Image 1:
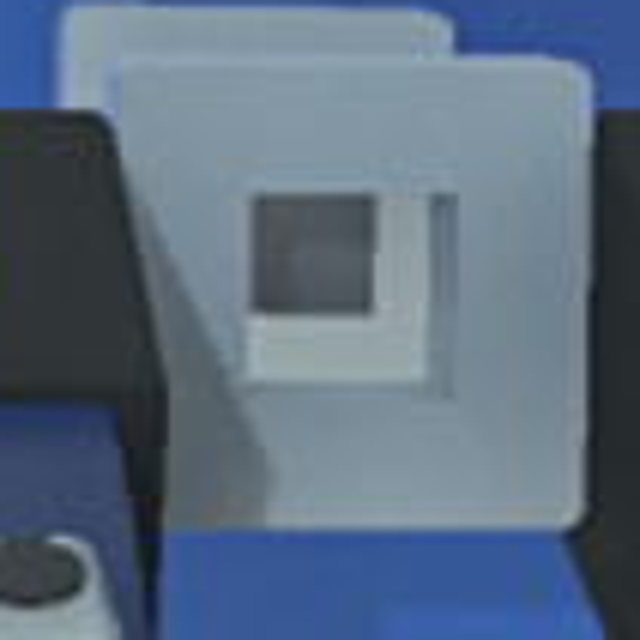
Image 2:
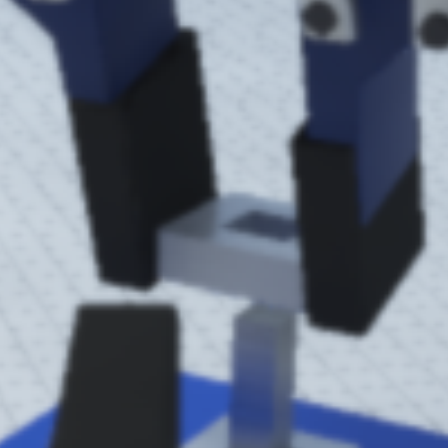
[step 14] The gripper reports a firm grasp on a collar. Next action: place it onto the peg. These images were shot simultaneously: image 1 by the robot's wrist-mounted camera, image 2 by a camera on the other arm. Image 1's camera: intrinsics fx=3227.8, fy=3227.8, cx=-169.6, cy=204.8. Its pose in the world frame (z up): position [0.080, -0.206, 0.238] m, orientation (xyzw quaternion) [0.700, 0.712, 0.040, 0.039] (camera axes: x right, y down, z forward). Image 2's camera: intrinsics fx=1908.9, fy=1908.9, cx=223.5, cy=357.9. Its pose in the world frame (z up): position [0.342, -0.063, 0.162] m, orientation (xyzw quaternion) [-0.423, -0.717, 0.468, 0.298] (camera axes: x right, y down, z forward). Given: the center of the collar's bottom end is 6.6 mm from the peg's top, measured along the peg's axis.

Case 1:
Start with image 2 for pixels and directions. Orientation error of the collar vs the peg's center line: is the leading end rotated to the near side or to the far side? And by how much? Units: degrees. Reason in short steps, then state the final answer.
If it were straight, the collar would be seen about 70° from end-on
It's seen about 71° from end-on
Its tail end leans 71 - 70 = 1° to the far side, so its leading end points to the near side
=> Near side, 1°

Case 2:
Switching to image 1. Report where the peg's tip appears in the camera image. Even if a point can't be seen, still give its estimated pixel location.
(310, 251)

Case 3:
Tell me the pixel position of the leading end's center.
(327, 281)

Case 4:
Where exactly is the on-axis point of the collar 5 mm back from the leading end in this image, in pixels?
(345, 291)

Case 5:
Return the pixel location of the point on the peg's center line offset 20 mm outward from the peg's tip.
(369, 301)

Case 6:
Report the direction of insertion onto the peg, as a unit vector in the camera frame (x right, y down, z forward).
[0.00, -0.11, 0.99]

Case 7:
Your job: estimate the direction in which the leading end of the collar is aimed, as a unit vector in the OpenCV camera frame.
[-0.03, -0.09, 1.00]

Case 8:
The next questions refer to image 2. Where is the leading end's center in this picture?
(265, 274)

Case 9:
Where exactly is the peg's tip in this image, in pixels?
(265, 314)

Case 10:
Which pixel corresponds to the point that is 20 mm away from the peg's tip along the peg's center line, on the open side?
(271, 185)

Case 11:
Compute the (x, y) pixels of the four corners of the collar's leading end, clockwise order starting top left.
(153, 279), (228, 236), (372, 269), (305, 315)

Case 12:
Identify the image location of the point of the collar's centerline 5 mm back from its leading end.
(267, 241)

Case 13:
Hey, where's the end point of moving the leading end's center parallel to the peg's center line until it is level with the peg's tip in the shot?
(263, 315)

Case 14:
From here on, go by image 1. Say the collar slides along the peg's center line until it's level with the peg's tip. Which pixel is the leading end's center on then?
(309, 265)
